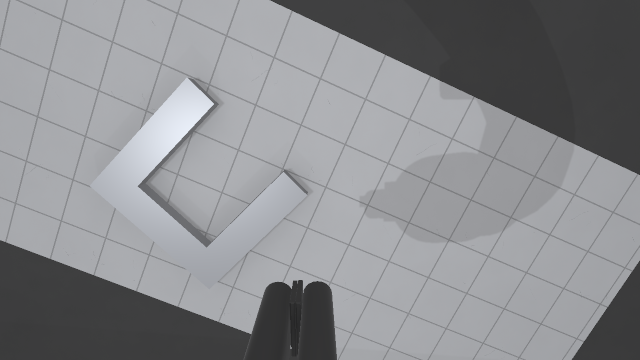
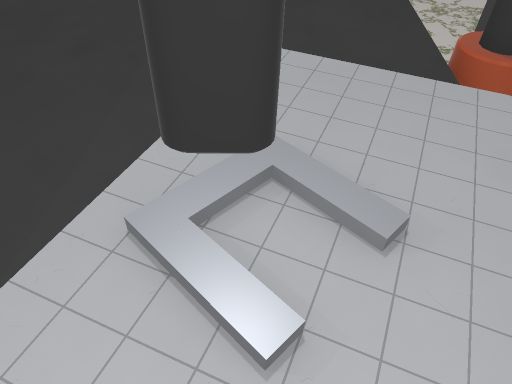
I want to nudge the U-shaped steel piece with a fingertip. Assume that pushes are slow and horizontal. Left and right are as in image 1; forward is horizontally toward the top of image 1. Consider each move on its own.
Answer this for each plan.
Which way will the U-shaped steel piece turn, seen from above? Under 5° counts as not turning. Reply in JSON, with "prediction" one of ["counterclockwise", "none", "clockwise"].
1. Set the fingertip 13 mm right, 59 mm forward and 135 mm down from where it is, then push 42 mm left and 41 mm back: {"prediction": "clockwise"}
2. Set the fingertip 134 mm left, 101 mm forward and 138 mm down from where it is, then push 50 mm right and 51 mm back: {"prediction": "clockwise"}
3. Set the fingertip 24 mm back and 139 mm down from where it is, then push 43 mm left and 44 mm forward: {"prediction": "counterclockwise"}
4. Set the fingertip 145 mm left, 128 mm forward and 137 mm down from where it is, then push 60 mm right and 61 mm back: {"prediction": "clockwise"}
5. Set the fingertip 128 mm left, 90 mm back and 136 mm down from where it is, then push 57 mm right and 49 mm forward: {"prediction": "counterclockwise"}
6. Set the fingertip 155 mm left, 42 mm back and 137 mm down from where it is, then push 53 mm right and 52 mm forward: {"prediction": "none"}
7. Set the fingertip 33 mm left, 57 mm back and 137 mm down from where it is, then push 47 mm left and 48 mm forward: {"prediction": "none"}
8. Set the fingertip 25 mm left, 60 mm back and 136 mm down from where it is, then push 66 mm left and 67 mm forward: {"prediction": "none"}
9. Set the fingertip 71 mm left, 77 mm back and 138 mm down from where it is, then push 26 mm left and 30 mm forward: {"prediction": "clockwise"}
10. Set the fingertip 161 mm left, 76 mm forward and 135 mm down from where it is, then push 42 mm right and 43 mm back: {"prediction": "none"}
